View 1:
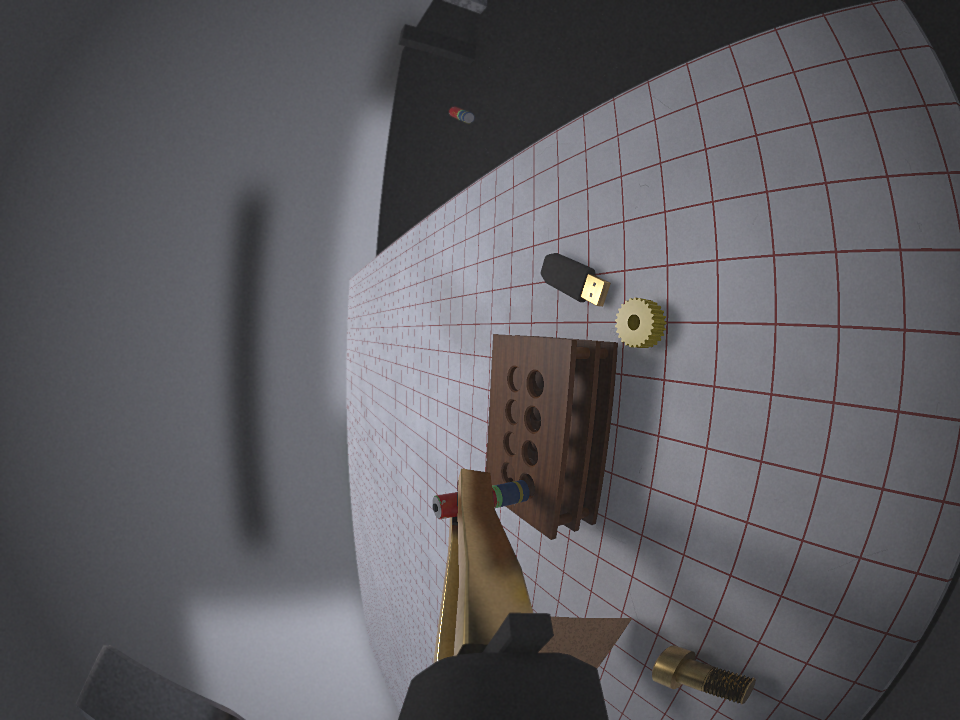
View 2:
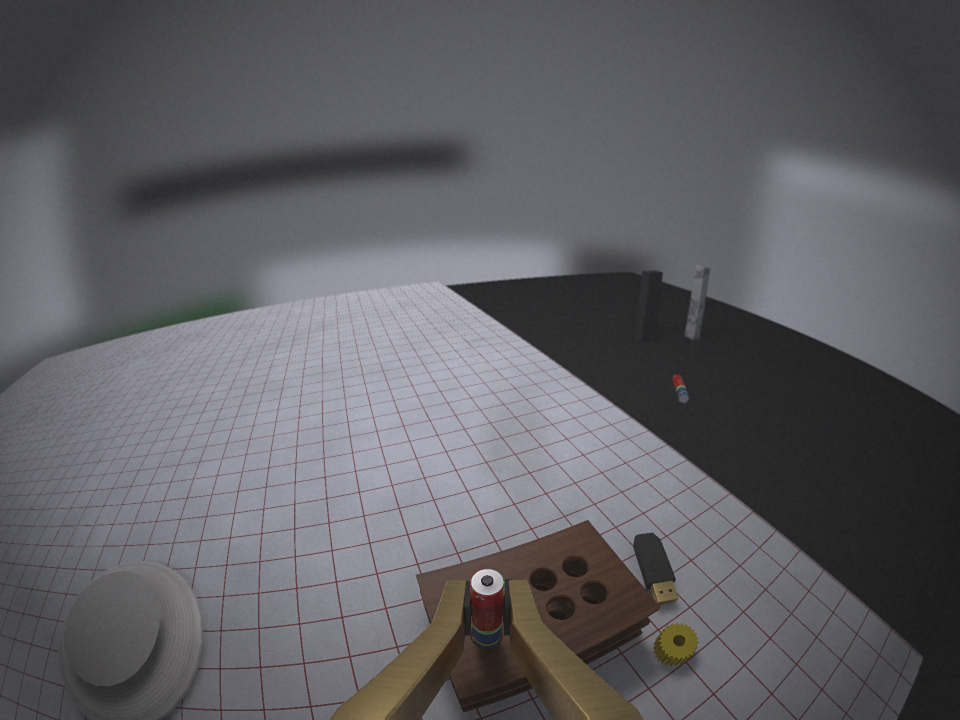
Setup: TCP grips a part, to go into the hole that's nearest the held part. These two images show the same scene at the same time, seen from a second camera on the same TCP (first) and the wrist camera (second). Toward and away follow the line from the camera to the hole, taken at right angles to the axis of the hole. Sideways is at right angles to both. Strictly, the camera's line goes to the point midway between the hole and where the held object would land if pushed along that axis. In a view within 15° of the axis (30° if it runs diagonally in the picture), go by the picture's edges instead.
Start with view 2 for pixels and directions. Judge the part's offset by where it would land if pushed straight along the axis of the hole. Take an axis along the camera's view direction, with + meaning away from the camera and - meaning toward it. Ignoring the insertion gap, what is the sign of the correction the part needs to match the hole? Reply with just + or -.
+

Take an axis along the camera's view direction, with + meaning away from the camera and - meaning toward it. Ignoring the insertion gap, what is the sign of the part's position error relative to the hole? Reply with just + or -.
-

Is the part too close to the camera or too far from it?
Too close
